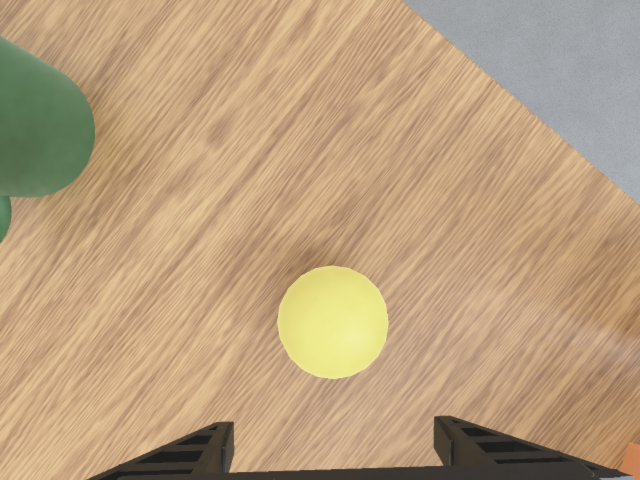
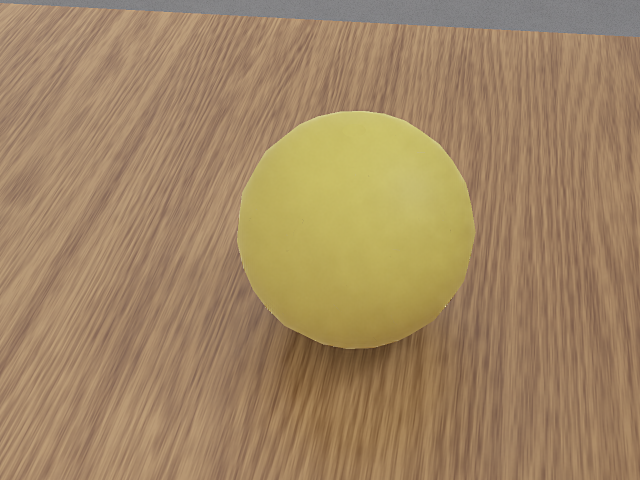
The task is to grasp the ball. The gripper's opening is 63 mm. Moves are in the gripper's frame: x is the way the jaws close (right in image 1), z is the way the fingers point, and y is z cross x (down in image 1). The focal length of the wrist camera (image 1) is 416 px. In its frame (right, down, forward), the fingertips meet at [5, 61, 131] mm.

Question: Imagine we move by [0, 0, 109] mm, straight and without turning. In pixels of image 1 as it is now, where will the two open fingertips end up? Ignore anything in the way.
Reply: [264, 335] and [374, 333]

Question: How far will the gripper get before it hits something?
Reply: About 101 mm
